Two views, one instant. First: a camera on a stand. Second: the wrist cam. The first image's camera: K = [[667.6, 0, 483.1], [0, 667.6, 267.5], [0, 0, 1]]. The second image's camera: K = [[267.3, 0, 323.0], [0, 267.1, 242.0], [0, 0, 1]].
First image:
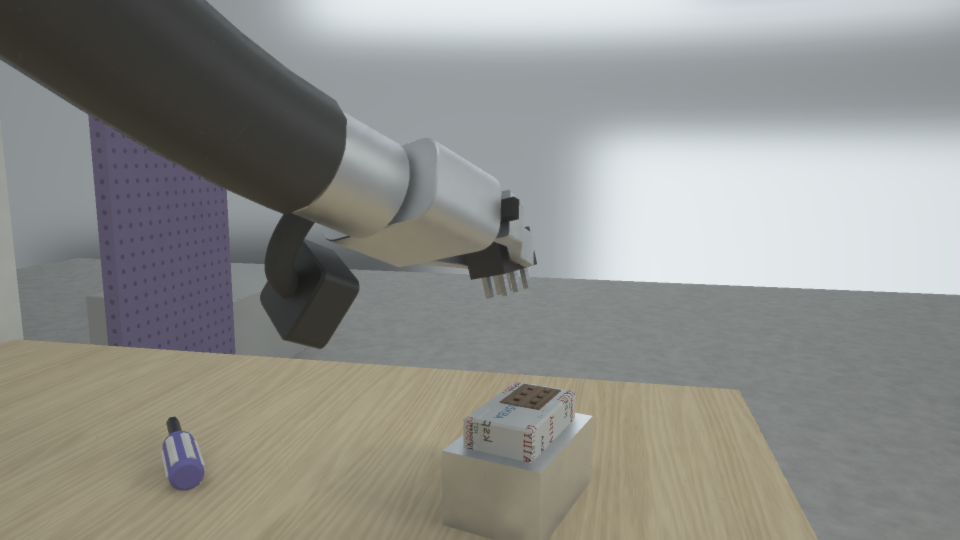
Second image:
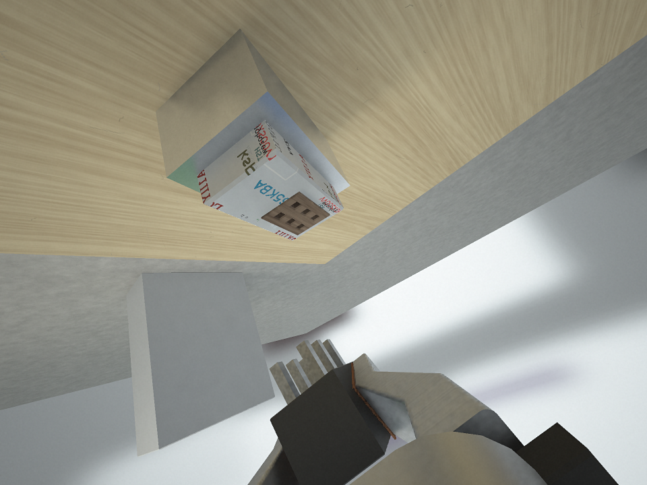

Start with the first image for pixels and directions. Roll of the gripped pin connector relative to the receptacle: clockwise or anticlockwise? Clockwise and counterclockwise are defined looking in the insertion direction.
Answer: Clockwise
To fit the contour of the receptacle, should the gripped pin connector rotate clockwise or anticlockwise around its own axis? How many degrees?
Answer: 8 degrees anticlockwise
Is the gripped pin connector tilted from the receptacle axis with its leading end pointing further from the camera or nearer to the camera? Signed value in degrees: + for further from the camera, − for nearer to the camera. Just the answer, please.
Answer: -6
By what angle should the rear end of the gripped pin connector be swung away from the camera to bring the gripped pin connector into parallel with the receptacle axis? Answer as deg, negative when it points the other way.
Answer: -6
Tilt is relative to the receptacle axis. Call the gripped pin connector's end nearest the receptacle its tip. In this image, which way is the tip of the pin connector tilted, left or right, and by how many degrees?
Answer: Right, 13 degrees
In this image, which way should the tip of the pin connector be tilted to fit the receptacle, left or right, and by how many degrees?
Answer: Left, 13 degrees
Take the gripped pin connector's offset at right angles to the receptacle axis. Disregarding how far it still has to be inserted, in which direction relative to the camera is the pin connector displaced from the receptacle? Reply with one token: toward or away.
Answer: toward
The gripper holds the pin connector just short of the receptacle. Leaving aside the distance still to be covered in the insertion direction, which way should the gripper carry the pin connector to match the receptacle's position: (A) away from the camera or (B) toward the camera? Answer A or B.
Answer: A
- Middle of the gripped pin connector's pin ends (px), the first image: [509, 292]
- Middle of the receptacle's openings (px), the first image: [530, 395]
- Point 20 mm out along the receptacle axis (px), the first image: [531, 367]
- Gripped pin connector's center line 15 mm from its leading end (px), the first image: [503, 268]
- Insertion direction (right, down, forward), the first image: [-0.01, 0.99, 0.16]
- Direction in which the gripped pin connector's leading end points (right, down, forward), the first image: [0.21, 0.98, 0.04]
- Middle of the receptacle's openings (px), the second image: [298, 217]
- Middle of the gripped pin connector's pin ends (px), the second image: [302, 352]
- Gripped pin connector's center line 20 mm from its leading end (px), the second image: [332, 402]
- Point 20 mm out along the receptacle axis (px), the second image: [309, 243]
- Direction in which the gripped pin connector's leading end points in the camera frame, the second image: [-0.55, -0.70, 0.45]
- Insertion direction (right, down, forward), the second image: [-0.36, -0.85, 0.40]
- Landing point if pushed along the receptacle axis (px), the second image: [251, 193]
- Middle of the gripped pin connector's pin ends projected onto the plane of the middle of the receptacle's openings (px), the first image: [507, 416]
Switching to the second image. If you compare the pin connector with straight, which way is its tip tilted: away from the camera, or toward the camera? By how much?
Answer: Away from the camera, 6 degrees
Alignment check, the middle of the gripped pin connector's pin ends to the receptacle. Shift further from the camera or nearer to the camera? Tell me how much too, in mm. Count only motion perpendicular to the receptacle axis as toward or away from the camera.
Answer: 37 mm further
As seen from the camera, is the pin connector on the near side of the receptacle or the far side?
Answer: near
